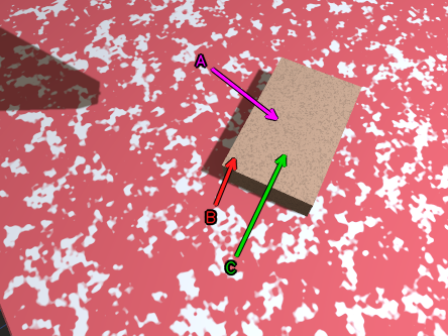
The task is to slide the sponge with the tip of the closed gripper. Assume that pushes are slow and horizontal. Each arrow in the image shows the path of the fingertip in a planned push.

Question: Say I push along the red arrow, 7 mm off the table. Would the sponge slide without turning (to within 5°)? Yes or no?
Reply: No
